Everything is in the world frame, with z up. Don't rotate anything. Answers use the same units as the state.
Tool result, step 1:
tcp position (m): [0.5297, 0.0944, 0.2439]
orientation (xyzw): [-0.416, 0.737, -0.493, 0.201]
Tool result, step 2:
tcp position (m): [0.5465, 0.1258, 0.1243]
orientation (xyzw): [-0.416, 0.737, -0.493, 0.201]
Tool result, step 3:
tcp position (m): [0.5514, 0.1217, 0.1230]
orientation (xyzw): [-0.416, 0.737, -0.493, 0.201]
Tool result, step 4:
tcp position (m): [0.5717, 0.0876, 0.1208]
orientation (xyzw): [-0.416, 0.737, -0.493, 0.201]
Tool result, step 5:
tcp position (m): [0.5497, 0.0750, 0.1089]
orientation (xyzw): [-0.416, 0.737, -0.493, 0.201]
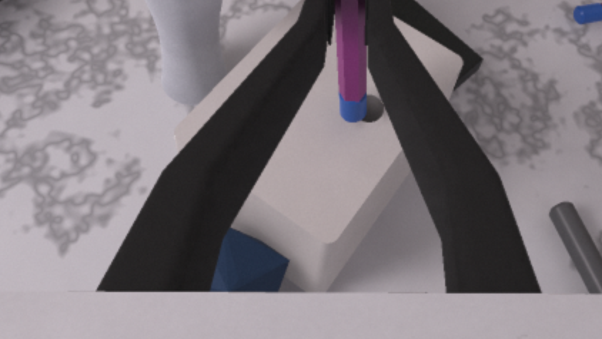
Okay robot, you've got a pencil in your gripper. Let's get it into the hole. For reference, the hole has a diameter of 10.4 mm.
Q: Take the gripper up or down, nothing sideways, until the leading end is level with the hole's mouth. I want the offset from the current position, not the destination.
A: [0.0000, 0.0000, -0.0006]
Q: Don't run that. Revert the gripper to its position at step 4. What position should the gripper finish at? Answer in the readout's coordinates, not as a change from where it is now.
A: [0.5717, 0.0876, 0.1208]
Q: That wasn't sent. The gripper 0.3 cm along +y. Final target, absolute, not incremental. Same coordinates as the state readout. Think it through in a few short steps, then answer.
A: Now at [0.5497, 0.0750, 0.1089]
Move by [0.0000, 0.0030, 0.0000]
x: 0.5497 + 0.0000 = 0.5497
y: 0.0750 + 0.0030 = 0.0780
z: 0.1089 + 0.0000 = 0.1089
Answer: [0.5497, 0.0780, 0.1089]
